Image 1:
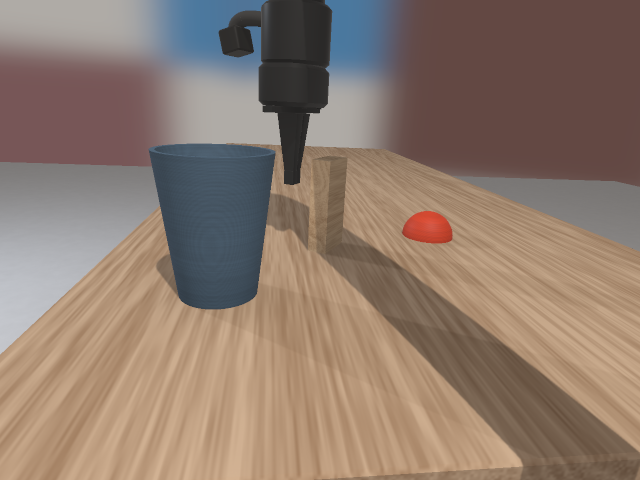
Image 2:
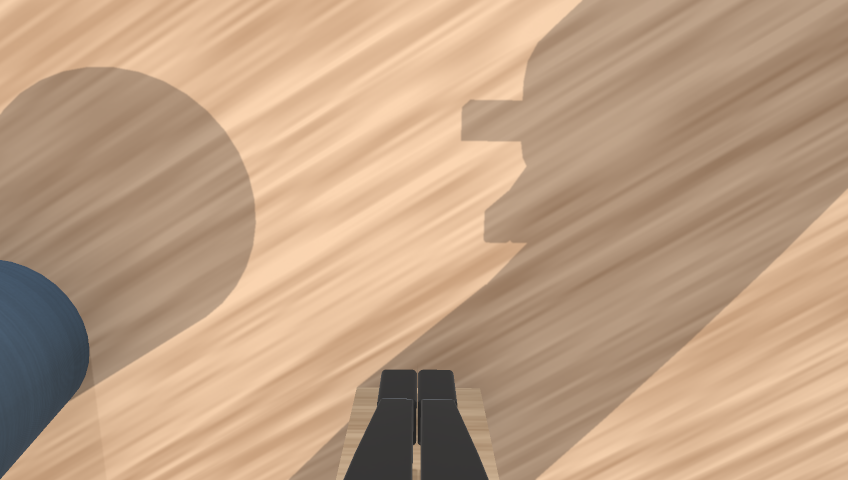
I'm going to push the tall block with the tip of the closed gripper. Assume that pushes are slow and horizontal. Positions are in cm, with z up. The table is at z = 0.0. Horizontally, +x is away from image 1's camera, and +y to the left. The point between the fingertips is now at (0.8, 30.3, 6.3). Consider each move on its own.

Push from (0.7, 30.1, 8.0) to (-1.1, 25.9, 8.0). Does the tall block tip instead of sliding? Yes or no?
Yes

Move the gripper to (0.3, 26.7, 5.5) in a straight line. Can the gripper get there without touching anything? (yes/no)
no

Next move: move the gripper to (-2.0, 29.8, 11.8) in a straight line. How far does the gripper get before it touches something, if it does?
All the way

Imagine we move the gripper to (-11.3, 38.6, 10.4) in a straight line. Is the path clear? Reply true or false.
false
